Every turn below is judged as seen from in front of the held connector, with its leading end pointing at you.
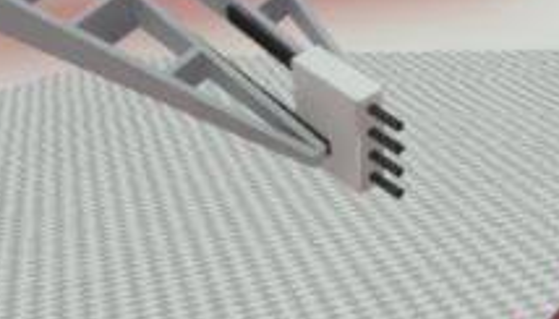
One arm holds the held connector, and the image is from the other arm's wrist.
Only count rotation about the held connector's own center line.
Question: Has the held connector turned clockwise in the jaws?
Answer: Yes
